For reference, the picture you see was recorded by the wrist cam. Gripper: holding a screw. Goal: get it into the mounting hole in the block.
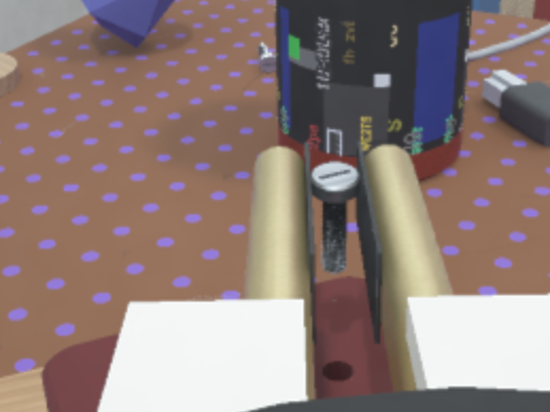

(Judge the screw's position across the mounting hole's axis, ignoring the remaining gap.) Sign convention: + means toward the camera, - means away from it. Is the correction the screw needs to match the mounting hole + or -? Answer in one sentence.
The correction is +.

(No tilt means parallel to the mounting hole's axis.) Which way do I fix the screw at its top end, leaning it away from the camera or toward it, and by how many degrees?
Away from the camera, 4.7°

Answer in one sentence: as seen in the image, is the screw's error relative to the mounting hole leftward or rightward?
Its error is leftward.

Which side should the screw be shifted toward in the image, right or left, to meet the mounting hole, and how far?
Right, 1 mm
